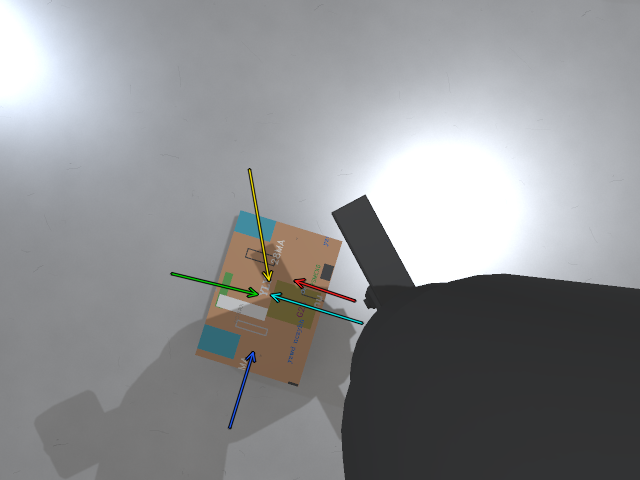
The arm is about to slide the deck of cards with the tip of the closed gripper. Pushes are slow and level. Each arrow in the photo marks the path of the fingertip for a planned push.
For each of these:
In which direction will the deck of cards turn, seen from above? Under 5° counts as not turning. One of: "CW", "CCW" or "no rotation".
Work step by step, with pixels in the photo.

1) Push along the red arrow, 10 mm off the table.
Center of mass: (271, 295)
Path: (354, 300) to (295, 281)
Looking along the push, its line passes 14 mm right of the center of mass.
Pushing on the right turns it counterclockwise.
Answer: CCW
